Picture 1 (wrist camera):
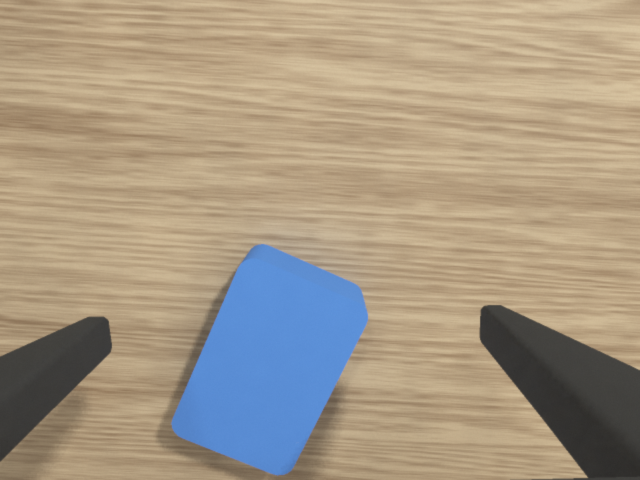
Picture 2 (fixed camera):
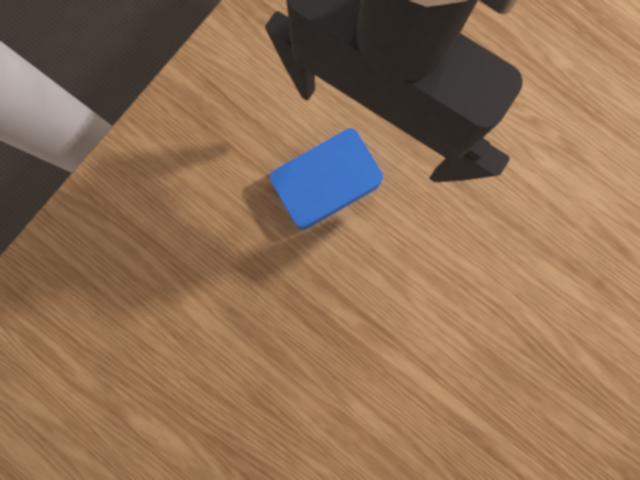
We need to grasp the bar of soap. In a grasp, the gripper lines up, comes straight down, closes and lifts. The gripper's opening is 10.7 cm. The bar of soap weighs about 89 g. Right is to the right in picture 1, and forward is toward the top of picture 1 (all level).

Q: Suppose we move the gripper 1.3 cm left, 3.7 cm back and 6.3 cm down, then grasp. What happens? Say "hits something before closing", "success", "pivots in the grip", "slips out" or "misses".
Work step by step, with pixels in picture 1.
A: Open fingertips: (154, 351) and (395, 345)
Their height above the table: 0.4 cm
Way in: clear.
The fingers overlap it by 2.0 cm from their tips.
Width at the pads: 6.4 cm
Once gripped, the pads press on it about 25° from head-on.
Weight: about 89 g
Center of mass: (270, 358), 0.1 cm horizontally from the middle of where it's gripped
The pads can hold that.
Answer: success
